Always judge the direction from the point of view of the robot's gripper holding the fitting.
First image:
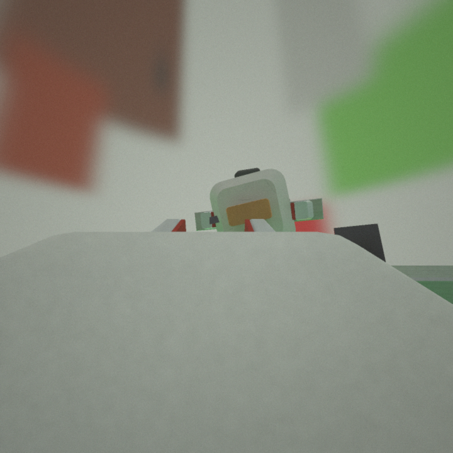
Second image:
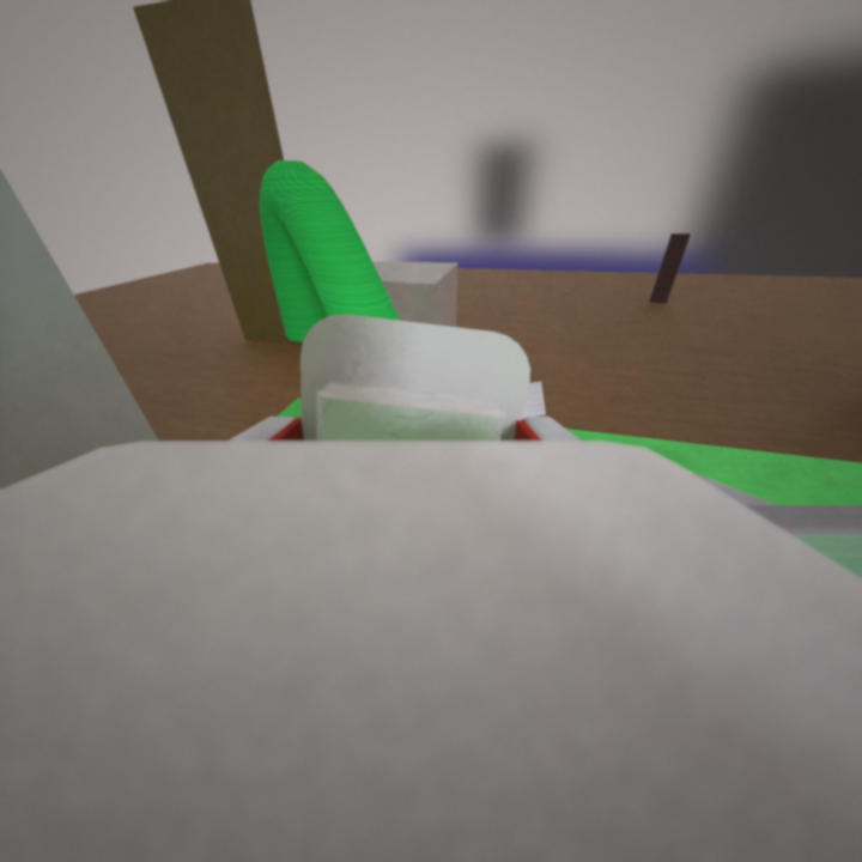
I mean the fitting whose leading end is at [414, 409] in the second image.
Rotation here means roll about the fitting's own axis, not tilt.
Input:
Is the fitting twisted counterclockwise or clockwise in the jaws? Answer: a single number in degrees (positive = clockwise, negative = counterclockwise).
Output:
6
